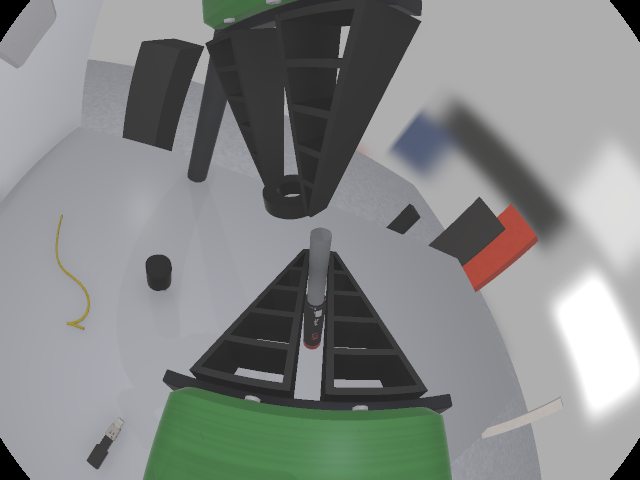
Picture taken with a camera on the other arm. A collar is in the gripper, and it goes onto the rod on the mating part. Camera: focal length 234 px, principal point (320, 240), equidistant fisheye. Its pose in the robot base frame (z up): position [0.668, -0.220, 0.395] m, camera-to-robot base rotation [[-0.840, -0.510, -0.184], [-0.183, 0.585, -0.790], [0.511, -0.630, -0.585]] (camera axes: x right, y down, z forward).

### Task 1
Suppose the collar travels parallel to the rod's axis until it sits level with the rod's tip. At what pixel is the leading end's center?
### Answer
(292, 214)
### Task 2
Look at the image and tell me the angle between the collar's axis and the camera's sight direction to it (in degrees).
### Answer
55
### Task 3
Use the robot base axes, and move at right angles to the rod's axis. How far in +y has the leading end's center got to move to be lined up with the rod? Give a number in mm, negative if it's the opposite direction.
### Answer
+14
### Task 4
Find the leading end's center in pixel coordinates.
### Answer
(292, 201)
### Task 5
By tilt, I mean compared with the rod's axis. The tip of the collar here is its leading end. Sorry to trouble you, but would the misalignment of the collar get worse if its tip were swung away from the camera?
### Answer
Yes
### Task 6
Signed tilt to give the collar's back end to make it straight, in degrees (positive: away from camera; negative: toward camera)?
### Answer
+6°
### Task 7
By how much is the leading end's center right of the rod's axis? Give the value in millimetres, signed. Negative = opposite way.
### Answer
-16
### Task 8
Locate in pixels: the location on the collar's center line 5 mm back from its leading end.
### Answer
(292, 194)
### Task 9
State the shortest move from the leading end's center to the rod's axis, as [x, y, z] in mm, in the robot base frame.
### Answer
[-17.6, 13.8, 8.5]
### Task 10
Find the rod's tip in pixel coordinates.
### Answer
(321, 234)
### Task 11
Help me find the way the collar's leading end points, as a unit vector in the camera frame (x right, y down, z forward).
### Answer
[0.00, 0.70, 0.71]
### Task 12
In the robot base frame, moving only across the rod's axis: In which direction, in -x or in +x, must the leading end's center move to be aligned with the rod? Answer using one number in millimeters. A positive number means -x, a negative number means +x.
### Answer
+18
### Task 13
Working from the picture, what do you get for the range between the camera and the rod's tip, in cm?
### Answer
12.4 cm
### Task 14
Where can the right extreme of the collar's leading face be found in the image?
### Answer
(321, 200)
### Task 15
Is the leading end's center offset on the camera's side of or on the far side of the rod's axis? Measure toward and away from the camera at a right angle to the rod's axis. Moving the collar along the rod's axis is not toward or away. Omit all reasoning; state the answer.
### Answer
Far side
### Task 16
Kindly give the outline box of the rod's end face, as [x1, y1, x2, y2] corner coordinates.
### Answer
[310, 227, 331, 241]
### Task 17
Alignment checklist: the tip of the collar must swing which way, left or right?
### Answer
left
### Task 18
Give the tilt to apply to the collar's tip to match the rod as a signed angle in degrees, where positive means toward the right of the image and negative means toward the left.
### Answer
-4°
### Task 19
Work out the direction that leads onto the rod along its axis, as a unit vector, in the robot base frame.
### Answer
[-0.46, -0.04, -0.89]
